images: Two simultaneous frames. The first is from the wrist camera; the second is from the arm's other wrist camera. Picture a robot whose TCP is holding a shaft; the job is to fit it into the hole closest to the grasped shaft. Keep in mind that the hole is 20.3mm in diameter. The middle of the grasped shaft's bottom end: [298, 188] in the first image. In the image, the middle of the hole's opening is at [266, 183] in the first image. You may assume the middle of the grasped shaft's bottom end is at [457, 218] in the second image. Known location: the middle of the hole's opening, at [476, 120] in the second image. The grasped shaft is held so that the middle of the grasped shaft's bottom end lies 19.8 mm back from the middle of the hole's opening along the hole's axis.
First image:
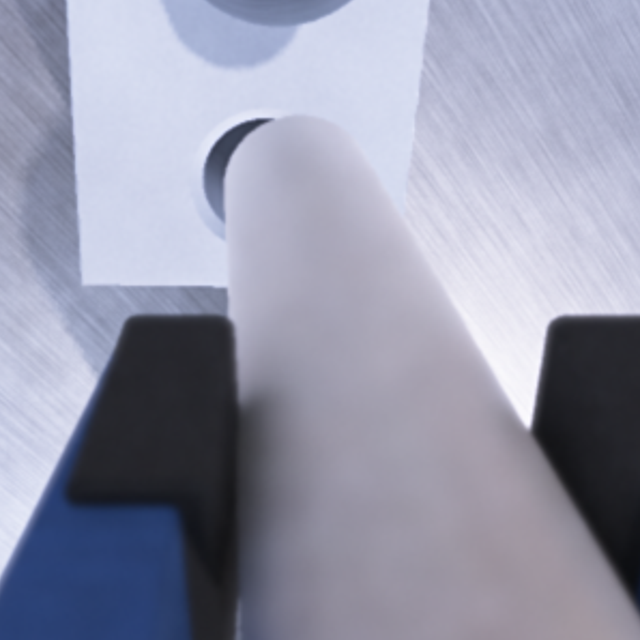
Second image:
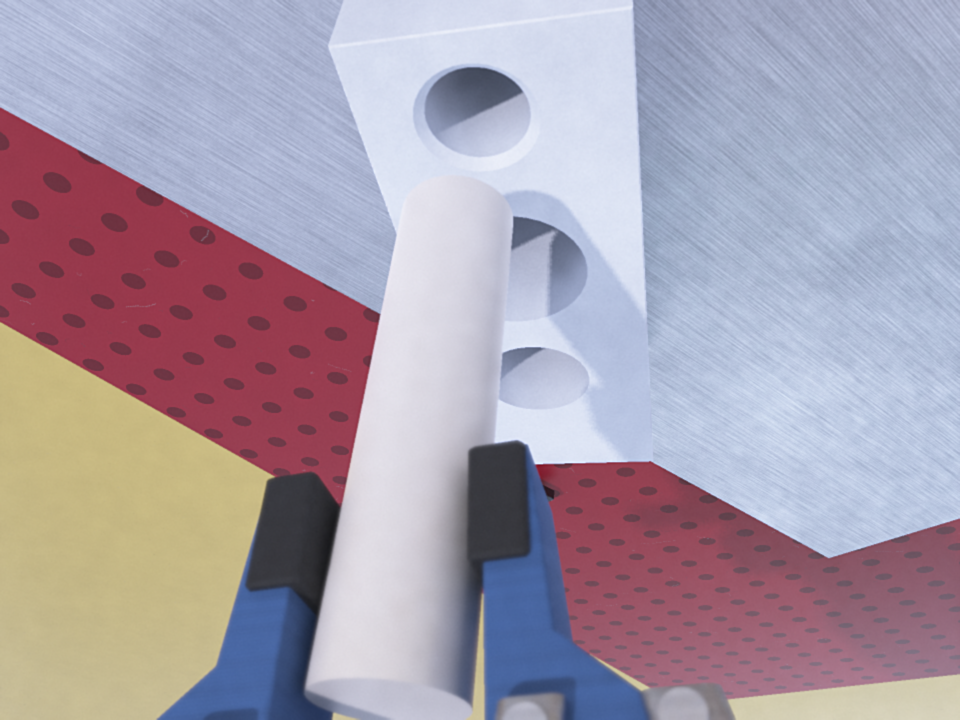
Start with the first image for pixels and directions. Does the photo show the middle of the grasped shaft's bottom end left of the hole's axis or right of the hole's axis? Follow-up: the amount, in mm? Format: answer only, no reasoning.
Right, 4.5 mm
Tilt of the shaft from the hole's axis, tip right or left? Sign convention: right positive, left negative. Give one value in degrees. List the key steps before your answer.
Tip at [298, 188]
50 mm back along its center line: [359, 393]
If it were straight, that would be at [359, 393]
The difference has a component of 0.0 px right
At about 12.61 px/mm, that's 0.0 / 12.61 = 0.0 mm
Its tail end leans asin(0.0 / 50) = 0° that way
Answer: 0
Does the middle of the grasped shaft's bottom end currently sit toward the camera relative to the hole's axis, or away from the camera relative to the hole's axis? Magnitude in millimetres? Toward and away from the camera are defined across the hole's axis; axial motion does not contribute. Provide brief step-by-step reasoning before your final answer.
The first image: tip at [298, 188], hole at [266, 183]
The second image: tip at [457, 218], hole at [476, 120]
Let g be the gap along the axis, d the offset away from the first image's camera, and s the offset to the right in the first image
s ≈ 4.5 mm
In the first image it looks 1.4 mm out along the axis: 0.32 g + 0.94 d - 0.05 s = 1.4
In the second image it looks 17.2 mm out along the axis: 0.6 g - 0.67 d + 0.43 s = 17.2
Solving: g = 19.8 mm, d = -5.0 mm
Answer: Toward, 5.0 mm
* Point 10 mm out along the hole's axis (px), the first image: [270, 204]
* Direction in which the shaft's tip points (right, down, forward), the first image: [-0.10, -0.41, 0.91]
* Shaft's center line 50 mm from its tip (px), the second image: [423, 459]
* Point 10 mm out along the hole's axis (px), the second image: [471, 155]
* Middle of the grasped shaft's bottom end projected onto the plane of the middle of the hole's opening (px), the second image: [467, 148]
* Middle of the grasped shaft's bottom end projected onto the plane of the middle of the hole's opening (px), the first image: [286, 146]
